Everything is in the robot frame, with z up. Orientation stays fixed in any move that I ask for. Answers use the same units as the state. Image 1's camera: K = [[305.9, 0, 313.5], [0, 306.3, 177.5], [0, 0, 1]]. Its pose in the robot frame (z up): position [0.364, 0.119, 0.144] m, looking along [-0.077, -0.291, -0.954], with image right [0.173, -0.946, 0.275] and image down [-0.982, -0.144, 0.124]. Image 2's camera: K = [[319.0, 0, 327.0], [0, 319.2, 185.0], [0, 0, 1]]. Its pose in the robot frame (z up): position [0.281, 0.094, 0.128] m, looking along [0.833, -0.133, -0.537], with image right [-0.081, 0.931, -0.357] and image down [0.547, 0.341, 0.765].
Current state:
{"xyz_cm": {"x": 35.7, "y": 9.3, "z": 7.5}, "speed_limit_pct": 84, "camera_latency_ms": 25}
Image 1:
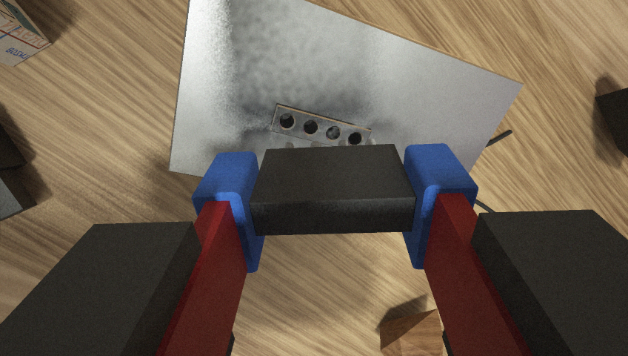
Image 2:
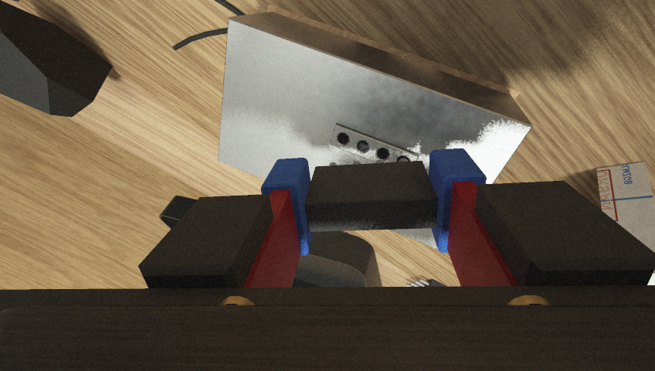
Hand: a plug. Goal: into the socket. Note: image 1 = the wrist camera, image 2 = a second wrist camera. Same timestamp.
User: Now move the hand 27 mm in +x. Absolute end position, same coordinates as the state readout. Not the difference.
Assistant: {"x": 38.4, "y": 9.3, "z": 7.5}

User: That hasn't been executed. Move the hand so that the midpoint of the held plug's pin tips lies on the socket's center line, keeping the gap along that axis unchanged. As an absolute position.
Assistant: {"x": 35.7, "y": 9.3, "z": 7.5}
